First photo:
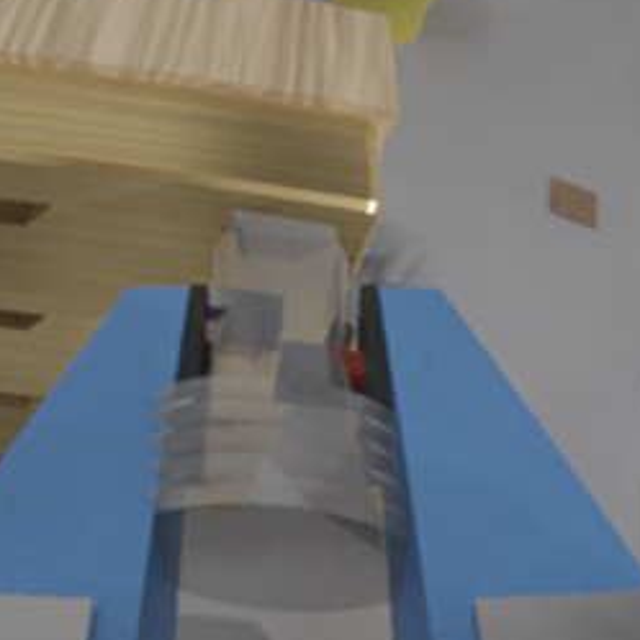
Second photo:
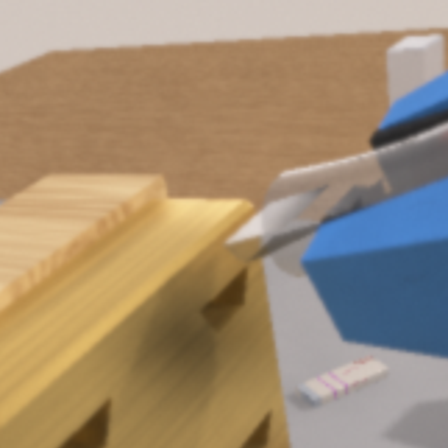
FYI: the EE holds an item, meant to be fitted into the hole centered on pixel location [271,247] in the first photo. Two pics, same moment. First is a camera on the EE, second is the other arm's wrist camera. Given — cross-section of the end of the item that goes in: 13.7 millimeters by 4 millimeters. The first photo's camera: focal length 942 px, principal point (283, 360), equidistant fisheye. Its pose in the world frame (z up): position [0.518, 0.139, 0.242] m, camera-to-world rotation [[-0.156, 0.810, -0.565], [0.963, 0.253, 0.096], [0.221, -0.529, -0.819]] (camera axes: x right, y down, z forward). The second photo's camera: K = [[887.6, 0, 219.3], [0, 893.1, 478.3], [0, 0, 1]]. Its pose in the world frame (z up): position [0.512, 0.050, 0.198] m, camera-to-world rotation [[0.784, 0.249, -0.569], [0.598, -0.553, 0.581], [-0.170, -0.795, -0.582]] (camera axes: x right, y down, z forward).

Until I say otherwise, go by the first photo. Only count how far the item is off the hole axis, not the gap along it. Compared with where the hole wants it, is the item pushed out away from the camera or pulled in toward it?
Pulled in

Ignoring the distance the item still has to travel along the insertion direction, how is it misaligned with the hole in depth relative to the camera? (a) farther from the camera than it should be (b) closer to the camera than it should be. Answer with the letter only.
b

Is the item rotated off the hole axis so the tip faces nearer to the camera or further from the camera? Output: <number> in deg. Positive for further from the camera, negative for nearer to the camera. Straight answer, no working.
+17

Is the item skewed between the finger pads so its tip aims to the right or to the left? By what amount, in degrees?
0°

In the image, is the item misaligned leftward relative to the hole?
No

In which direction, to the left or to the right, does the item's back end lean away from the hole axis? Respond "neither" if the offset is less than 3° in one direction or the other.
neither
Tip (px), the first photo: (281, 230)
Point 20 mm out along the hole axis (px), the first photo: (270, 362)
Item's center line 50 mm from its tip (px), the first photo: (277, 522)
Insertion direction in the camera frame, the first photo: [0.00, -0.84, 0.54]
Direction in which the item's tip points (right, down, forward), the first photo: [0.01, -0.64, 0.77]
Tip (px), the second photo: (251, 237)
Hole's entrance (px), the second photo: (227, 303)
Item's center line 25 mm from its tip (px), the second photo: (404, 193)
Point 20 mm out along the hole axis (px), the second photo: (348, 312)
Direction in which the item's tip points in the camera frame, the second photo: [-0.75, 0.04, 0.66]
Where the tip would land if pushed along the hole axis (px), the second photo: (212, 235)
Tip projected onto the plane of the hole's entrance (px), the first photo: (281, 194)

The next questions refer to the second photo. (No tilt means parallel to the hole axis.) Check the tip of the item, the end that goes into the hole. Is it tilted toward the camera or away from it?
Away from it

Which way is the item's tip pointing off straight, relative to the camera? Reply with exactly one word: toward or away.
away
